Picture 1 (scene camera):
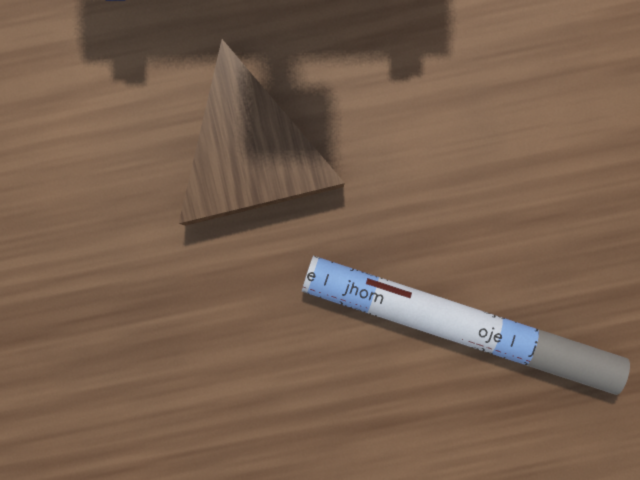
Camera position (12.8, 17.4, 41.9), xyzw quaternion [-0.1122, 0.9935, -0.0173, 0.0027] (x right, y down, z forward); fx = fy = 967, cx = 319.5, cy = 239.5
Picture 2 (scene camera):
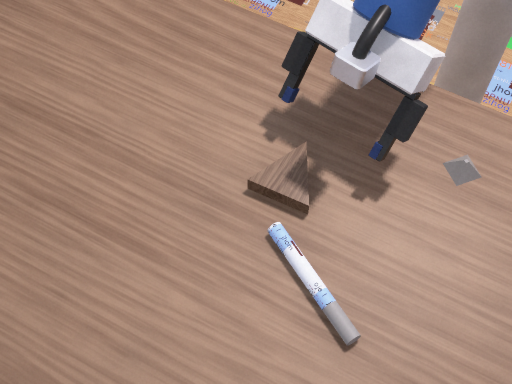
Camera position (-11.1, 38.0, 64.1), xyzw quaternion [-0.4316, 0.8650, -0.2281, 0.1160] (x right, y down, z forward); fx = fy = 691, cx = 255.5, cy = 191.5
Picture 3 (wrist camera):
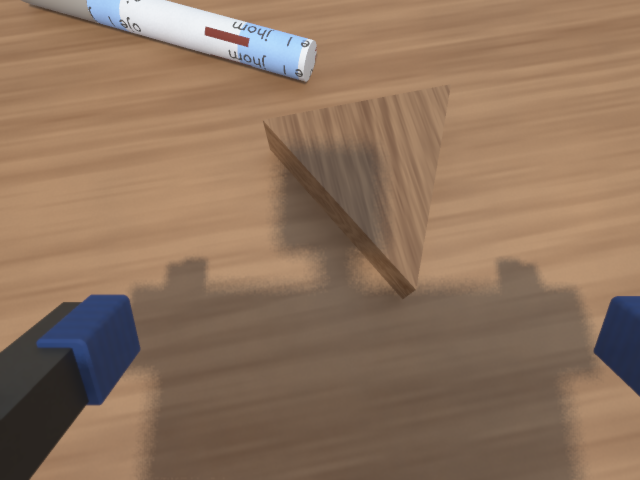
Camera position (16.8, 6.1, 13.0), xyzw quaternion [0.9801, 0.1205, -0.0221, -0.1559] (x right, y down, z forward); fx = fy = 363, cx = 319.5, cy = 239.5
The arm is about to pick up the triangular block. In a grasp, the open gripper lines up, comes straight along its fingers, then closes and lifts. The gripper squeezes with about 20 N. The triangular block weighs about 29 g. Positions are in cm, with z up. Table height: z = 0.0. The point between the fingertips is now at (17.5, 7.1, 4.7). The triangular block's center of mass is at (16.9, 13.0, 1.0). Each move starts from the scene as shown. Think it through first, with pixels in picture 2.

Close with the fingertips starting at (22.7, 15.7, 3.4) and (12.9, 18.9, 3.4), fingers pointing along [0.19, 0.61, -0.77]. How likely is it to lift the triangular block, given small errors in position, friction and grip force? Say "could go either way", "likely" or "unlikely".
Open fingertips: (233, 143) and (266, 226)
Their height above the table: 3.4 cm
Way in: clear.
Between the pads: nothing. They close 1.7 cm to the side of it.
Answer: unlikely

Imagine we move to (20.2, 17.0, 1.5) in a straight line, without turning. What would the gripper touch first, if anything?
Path of the gripper's tip: (329, 127) to (238, 175)
Height above the table: 4.7 cm to 1.5 cm
After 7.8 cm, a finger hits the triangular block at (308, 189).
Answer: The triangular block
